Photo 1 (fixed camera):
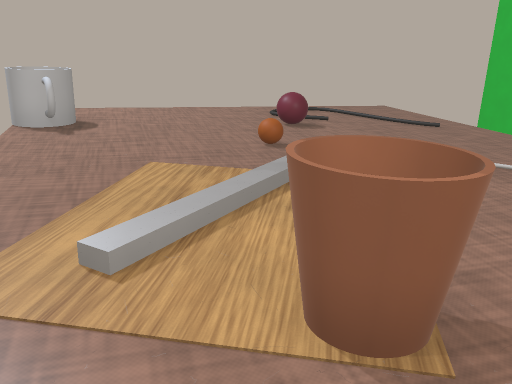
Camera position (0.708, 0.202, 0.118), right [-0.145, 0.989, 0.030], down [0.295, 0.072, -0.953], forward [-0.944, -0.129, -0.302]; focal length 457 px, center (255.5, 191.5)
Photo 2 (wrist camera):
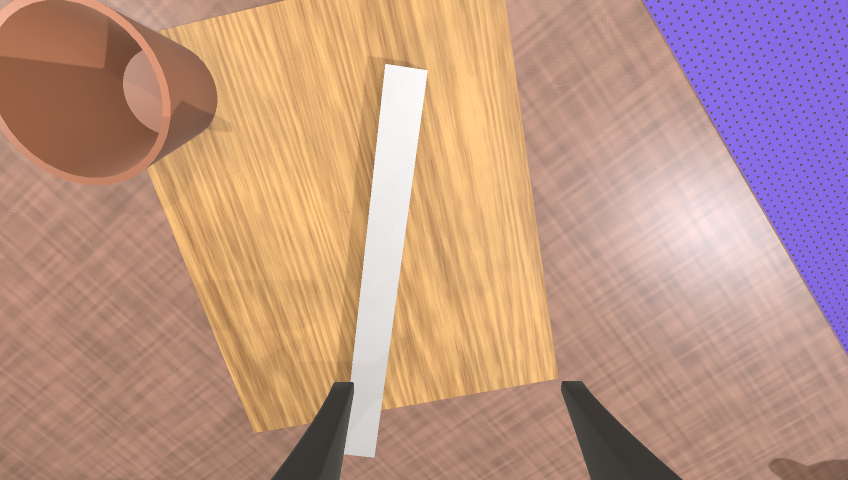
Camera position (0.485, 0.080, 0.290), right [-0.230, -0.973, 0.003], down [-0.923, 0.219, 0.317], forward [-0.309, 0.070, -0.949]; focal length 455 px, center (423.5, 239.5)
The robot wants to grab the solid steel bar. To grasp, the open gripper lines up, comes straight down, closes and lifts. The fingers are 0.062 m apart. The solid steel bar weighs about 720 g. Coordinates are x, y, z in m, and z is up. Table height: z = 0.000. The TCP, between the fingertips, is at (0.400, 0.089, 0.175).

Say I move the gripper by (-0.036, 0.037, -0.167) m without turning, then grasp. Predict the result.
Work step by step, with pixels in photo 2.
Open fingertips: (351, 287) and (442, 287)
Their height above the table: 0.008 m
Way in: clear.
The fingers overlap it by 0.006 m from their tips.
Width at the pads: 0.024 m
Once gripped, the pads press on it about 10° from head-on.
Weight: about 720 g
Center of mass: (379, 285), 0.001 m horizontally from the middle of where it's gripped
The pads can hold that.
Answer: It's held firmly, and lifts cleanly.
